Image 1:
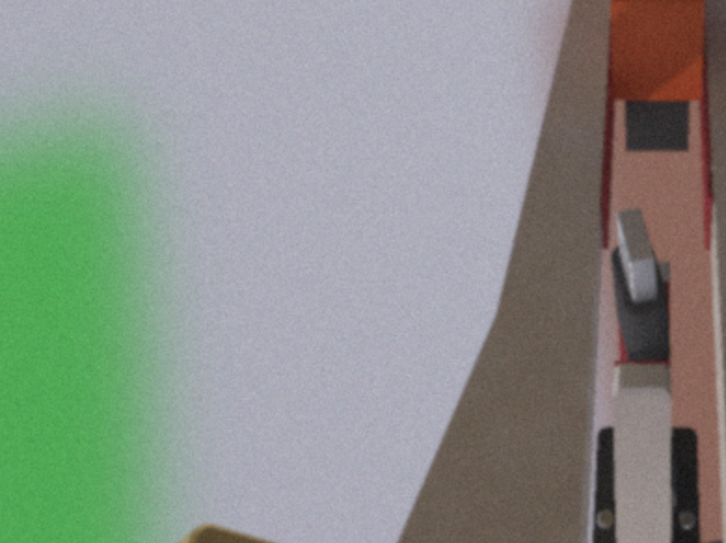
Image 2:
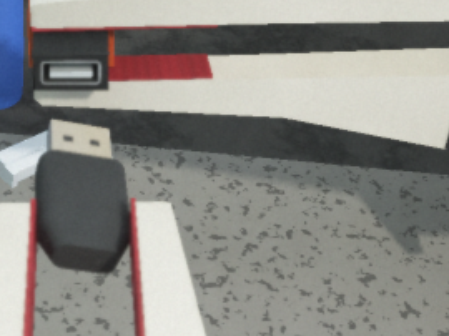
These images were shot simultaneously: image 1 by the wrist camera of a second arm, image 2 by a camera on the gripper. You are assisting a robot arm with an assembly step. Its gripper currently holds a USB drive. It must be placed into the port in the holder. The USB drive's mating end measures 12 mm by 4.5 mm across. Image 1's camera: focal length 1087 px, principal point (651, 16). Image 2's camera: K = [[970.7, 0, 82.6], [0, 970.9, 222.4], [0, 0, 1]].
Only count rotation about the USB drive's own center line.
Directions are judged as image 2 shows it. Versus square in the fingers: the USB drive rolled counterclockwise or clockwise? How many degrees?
clockwise, 13.6 degrees

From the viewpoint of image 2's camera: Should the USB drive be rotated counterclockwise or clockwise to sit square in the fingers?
counterclockwise
